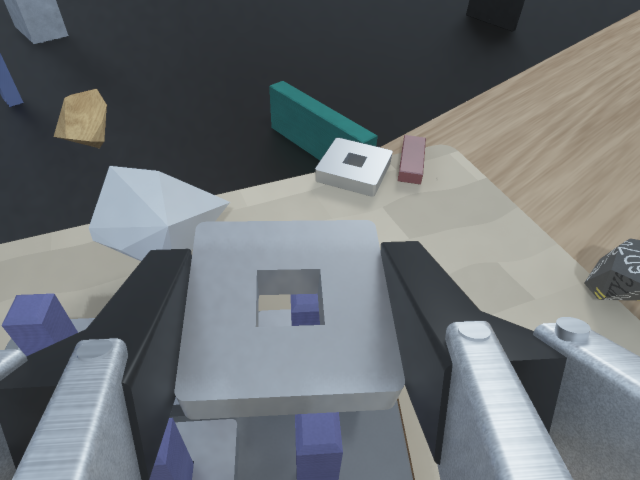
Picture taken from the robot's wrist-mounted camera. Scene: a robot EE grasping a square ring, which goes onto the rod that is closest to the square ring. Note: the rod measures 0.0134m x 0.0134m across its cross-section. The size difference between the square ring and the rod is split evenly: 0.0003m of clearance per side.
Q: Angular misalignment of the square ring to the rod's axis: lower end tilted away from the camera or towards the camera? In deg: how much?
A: 6 degrees away

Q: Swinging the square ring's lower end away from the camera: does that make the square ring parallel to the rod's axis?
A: No

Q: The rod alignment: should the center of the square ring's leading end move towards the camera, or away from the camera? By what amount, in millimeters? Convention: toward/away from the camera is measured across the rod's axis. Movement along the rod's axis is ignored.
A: 5.4 mm towards

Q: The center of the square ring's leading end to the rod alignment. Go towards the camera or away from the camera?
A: Towards

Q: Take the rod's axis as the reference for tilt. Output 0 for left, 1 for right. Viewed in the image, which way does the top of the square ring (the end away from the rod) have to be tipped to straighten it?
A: 0

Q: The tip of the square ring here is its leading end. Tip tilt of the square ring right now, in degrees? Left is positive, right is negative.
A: +2°

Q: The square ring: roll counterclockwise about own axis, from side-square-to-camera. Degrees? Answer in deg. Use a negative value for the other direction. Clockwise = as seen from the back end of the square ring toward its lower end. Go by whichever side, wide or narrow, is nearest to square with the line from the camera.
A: +3

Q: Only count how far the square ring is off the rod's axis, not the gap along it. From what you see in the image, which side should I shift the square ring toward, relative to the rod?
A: The right
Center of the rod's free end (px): (318,427)
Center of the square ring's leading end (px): (289,320)
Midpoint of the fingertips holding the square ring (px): (288,282)
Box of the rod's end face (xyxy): [301, 411, 335, 445]
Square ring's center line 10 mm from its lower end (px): (289,297)
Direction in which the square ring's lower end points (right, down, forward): [-0.06, 0.63, 0.77]
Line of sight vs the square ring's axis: 29 degrees
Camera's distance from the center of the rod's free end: 14.7 cm
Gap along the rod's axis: 46.5 mm
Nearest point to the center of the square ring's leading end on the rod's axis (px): (323,340)
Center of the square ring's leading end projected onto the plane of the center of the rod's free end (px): (292,410)
